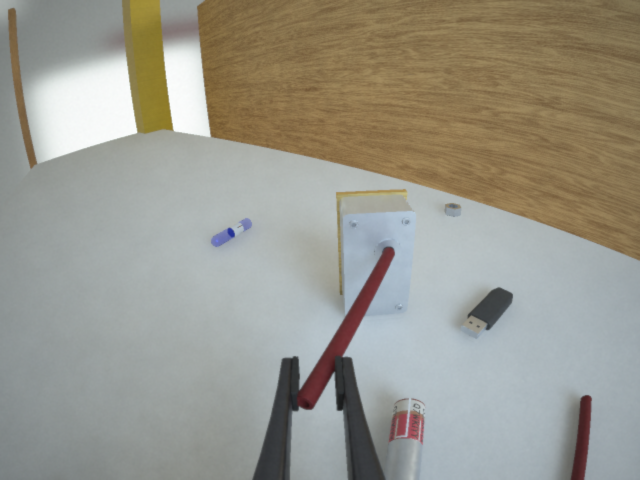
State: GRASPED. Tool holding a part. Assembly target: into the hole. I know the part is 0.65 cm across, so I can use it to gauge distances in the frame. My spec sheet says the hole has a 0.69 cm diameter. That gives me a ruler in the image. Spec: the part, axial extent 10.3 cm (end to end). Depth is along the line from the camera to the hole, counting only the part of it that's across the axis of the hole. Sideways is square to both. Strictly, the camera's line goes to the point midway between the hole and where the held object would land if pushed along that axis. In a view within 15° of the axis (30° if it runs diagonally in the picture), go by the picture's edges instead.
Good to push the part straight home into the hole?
Not yet. Swing the part's tail end 22° to the right and 12° away from the viewer, pivoting on its tip. Move the part 0.6 mm away from the viewer. Then slide it straight in.
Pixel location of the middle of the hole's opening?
[388, 251]
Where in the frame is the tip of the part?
[389, 253]
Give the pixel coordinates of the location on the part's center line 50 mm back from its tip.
[360, 306]
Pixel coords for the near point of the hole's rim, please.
[386, 246]
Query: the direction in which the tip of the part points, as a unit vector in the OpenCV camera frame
[0.40, -0.40, 0.82]
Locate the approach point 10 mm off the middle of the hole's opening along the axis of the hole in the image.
[391, 261]
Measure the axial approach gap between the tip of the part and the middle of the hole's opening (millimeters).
2.4 mm
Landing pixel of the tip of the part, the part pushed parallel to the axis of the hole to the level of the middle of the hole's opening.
[388, 250]
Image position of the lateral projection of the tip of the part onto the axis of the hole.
[389, 254]
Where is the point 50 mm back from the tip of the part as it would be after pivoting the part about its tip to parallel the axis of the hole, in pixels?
[412, 313]
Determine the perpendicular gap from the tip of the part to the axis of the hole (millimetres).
0.7 mm
